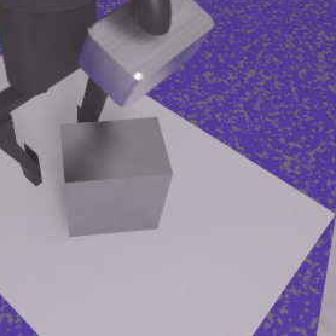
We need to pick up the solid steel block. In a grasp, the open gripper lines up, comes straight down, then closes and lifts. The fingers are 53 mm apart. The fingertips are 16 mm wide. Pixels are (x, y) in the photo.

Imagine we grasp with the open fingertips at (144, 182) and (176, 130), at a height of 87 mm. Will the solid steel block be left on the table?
Yes.
